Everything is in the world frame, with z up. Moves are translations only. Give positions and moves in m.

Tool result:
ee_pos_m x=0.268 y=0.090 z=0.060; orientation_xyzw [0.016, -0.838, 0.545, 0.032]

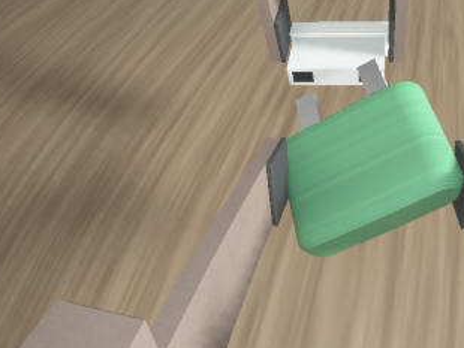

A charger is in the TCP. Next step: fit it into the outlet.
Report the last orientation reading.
[0.016, -0.838, 0.545, 0.032]
